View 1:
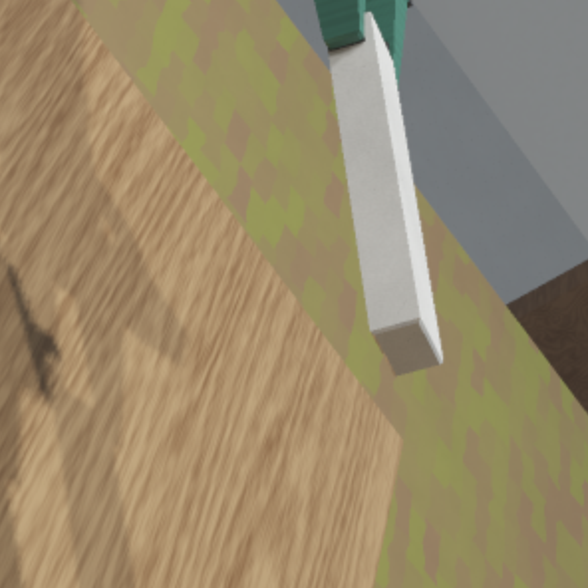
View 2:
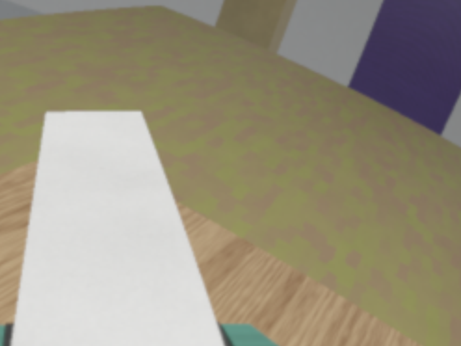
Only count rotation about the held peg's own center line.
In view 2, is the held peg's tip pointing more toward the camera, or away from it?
Away
